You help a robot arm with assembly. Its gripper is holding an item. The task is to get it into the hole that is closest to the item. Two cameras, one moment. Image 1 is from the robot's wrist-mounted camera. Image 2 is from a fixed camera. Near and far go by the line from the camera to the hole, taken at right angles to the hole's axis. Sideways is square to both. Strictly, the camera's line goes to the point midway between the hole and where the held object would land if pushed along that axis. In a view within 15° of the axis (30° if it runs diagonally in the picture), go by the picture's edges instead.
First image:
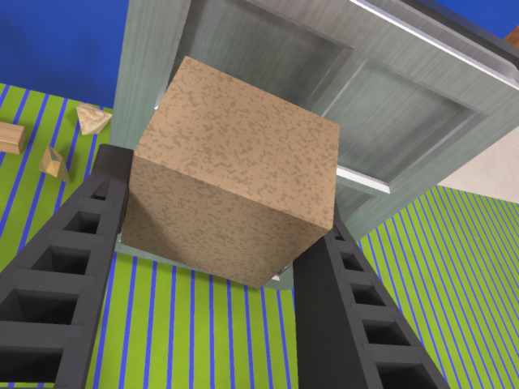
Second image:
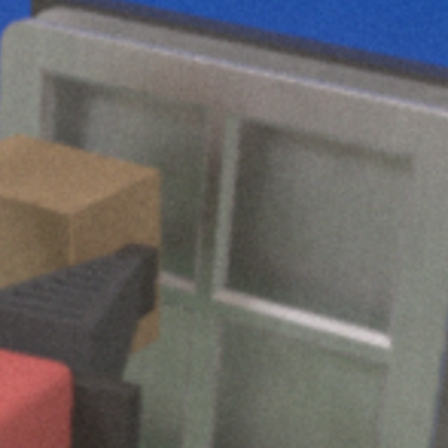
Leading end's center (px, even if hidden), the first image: (239, 142)
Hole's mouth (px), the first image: (245, 81)
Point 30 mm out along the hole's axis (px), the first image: (235, 146)
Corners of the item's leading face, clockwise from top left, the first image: (187, 56), (337, 124), (275, 201), (161, 157)
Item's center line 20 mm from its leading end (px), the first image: (224, 191)
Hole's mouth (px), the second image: (118, 180)
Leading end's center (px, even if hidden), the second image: (89, 235)
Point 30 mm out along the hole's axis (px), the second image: (57, 212)
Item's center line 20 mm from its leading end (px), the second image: (39, 259)
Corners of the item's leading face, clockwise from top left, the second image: (20, 135), (160, 171), (159, 336), (24, 293)
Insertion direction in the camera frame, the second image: [0.56, -0.34, 0.76]
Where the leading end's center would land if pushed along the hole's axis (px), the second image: (128, 214)
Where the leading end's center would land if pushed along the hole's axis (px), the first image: (244, 104)
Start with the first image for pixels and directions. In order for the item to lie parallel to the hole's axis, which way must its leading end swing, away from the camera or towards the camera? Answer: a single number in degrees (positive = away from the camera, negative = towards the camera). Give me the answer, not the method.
1
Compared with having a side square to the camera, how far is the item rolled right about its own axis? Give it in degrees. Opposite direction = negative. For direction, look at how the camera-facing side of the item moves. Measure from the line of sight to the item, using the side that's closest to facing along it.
7
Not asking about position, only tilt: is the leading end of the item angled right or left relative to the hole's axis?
Right
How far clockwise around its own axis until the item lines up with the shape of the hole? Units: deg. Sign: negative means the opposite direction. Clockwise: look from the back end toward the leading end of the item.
2
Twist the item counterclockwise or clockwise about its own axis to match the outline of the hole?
Clockwise
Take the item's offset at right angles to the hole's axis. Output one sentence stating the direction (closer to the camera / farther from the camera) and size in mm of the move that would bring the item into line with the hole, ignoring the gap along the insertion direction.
Move it 9.1 mm closer to the camera.
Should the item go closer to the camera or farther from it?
Closer
